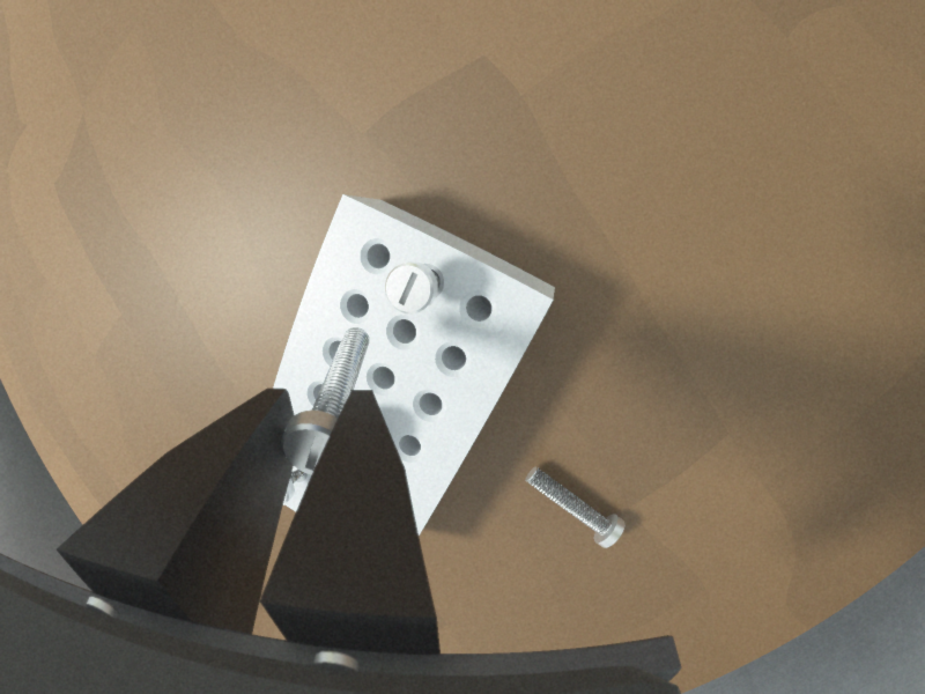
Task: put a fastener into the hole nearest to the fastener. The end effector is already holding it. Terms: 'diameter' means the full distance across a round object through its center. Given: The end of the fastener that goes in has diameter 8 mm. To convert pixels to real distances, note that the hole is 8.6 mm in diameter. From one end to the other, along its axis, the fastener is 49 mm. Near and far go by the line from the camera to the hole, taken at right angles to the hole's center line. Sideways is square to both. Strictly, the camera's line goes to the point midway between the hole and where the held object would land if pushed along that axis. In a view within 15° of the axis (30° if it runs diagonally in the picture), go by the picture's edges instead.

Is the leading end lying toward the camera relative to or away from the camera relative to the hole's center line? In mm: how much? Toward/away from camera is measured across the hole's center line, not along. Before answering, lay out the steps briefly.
Leading end at [356, 338], hole at [402, 332]
Gap along the axis ≈ 25.1 mm
Pushed straight in, it lands at [387, 322]
Its miss has a component of 8.0 px away from the camera
Scale that way ≈ 2.68 px/mm
Offset = 8.0 / 2.68 = 3.0 mm
Answer: Away, 3.0 mm

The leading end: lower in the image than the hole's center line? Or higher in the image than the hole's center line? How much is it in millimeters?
Higher, 5.7 mm

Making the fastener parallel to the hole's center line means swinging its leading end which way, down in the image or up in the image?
Down

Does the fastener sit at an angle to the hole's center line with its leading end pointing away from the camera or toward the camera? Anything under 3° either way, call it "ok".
ok

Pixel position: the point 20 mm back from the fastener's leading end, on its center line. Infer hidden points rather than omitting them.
[342, 376]

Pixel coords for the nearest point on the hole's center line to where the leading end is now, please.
[374, 350]

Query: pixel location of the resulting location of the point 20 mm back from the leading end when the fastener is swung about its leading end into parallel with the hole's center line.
[324, 355]

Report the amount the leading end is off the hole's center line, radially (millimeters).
6.5 mm
